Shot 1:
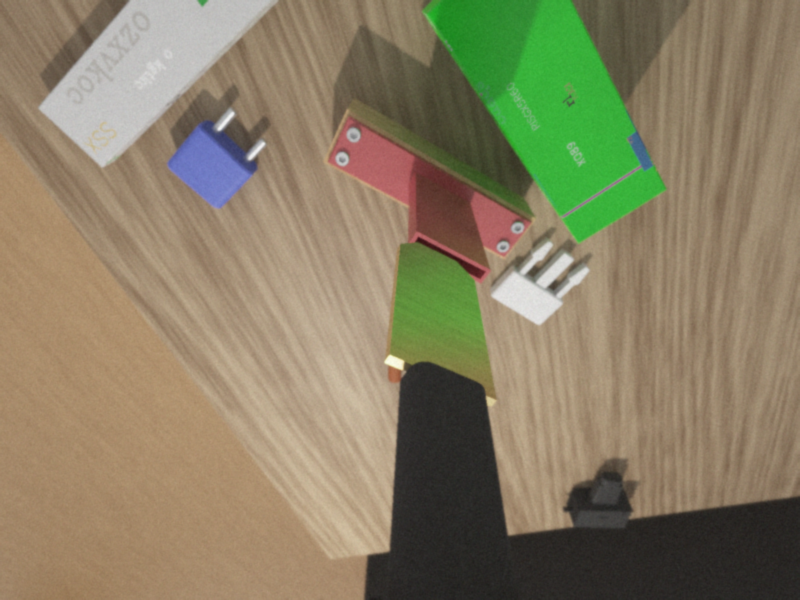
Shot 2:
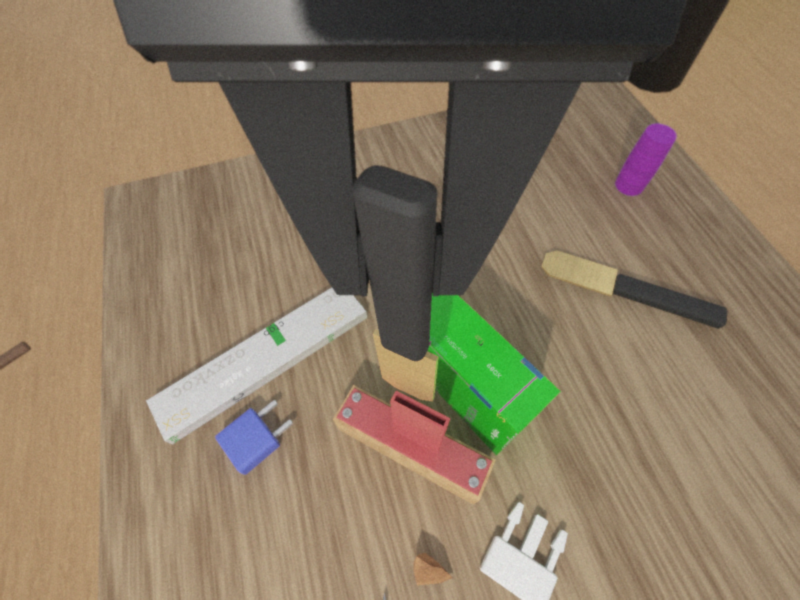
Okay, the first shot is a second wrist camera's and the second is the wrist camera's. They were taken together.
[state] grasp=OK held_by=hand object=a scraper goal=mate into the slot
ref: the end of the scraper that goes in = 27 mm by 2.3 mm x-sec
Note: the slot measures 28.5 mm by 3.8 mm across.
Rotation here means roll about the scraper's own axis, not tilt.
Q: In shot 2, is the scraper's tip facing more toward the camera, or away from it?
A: Away

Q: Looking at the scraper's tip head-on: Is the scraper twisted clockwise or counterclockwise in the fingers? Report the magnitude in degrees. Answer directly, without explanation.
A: Counterclockwise, 26.5°
